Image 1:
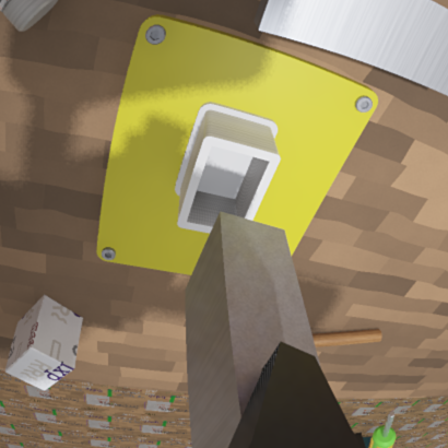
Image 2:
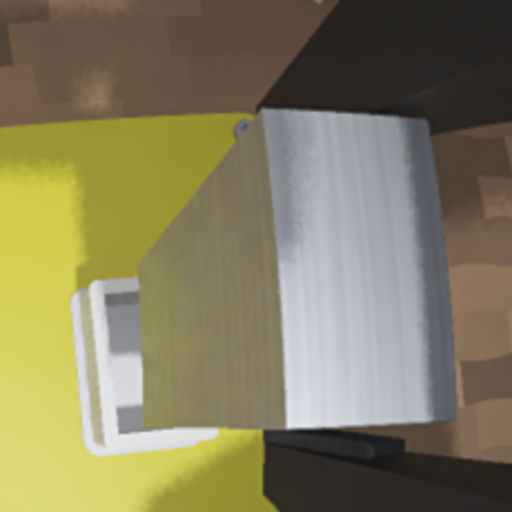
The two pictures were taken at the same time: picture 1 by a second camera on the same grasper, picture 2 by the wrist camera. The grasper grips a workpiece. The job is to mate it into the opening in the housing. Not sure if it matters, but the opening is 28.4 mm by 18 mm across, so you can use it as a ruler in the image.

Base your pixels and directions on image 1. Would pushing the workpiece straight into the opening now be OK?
No. Twist the workpiece 4 degrees counterclockwise, as seen from its tail end. Then push it straight in.
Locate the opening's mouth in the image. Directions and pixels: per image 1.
(225, 192)
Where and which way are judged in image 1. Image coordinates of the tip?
(231, 260)
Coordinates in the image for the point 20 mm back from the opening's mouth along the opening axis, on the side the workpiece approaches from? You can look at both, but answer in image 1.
(229, 233)
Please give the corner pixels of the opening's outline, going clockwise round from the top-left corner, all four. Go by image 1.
(211, 145), (269, 161), (238, 232), (186, 221)
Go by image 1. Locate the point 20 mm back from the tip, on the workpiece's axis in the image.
(239, 324)
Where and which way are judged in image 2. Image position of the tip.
(190, 344)
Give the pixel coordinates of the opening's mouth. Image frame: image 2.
(155, 359)
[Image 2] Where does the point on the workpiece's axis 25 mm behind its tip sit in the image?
(231, 325)
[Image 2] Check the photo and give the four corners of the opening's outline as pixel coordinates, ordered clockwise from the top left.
(103, 293), (190, 286), (205, 425), (118, 434)
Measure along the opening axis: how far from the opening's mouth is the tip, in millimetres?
30.5 mm
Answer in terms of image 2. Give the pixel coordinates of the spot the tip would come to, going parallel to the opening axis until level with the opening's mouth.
(154, 359)
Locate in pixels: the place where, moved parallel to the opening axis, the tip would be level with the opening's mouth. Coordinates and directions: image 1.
(226, 192)
